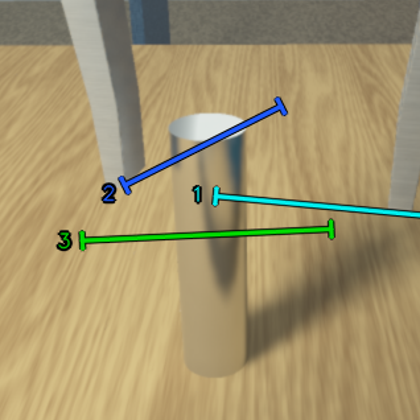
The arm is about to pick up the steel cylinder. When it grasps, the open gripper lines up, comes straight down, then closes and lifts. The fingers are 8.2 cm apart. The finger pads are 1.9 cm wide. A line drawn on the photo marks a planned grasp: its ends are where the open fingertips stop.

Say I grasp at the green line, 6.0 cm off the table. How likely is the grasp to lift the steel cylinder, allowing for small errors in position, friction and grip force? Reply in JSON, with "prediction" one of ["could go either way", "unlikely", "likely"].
{"prediction": "likely"}
